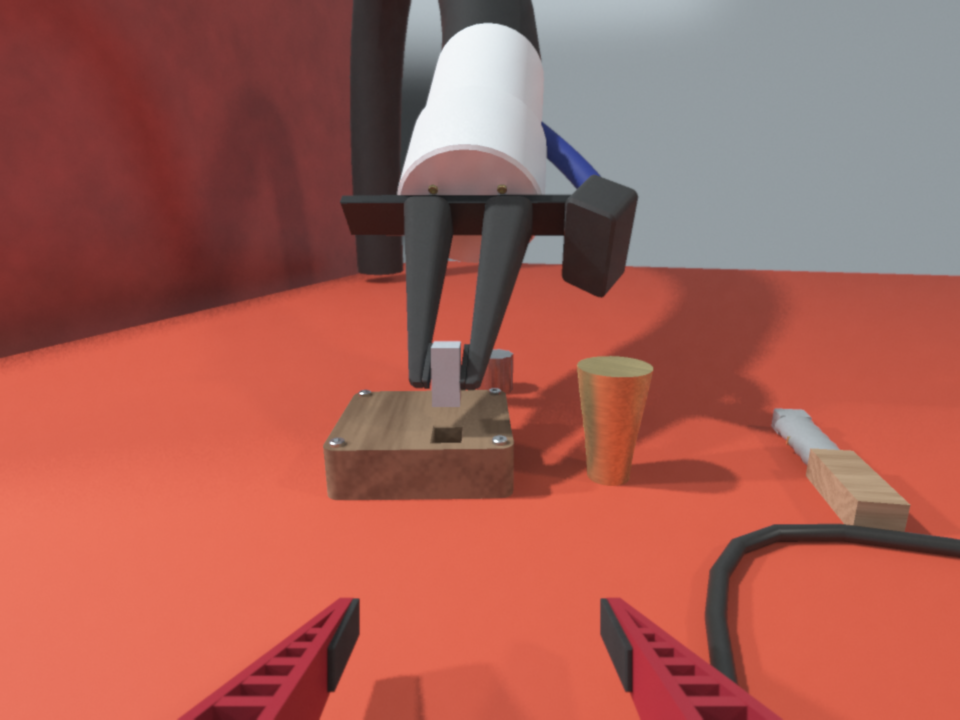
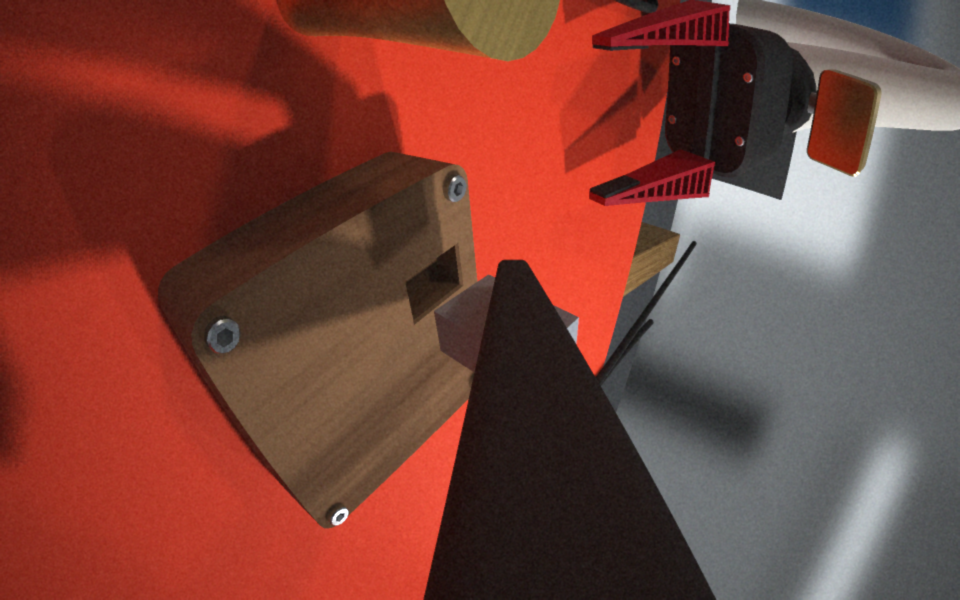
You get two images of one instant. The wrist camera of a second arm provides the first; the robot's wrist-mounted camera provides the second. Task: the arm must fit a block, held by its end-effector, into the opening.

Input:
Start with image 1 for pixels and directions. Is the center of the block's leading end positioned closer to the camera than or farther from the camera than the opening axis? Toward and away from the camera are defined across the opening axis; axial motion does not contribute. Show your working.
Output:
Image 1: leading end at [447, 401], opening at [447, 433]
Image 2: leading end at [464, 312], opening at [436, 283]
Let g be the gap along the axis, d the offset away from image 1's camera, and s the offset to the right in image 1
s ≈ 0.2 mm
In image 1 it looks 13.3 mm out along the axis: 0.92 g + 0.4 d = 13.3
In image 2 it looks 3.3 mm across the axis (down is positive): 0.77 d - 0.64 s = 3.3
Solving: g = 12.5 mm, d = 4.5 mm
So: farther
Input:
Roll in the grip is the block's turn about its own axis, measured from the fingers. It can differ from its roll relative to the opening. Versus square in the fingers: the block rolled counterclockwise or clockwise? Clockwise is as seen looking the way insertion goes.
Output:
counterclockwise
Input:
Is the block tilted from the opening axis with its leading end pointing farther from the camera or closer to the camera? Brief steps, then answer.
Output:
If it were straight, the block would be seen about 70° from end-on
It's seen about 75° from end-on
Its back end leans 75 - 70 = 5° farther from the camera, so its leading end points closer to the camera
So: closer
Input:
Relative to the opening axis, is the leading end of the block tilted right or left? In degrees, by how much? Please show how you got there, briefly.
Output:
Leading end at [447, 401]
20 mm back along its center line: [446, 354]
If it were straight, that would be at [446, 355]
The difference has a component of 0.4 px right
At about 2.47 px/mm, that's 0.4 / 2.47 = 0.2 mm
Its back end leans asin(0.2 / 20) = 1° that way, so its leading end points left
So: left, 1 deg
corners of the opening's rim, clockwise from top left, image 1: [434, 426], [462, 425], [461, 442], [431, 442]
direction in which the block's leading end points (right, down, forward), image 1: [0.00, 0.98, 0.19]
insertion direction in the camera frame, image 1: [0.01, 0.96, 0.27]
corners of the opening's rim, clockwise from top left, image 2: [406, 281], [456, 245], [461, 284], [415, 321]
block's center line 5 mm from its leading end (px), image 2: [481, 321]
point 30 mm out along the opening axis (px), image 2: [543, 329]
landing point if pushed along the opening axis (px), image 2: [423, 293]
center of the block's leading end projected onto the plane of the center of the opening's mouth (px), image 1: [447, 429]
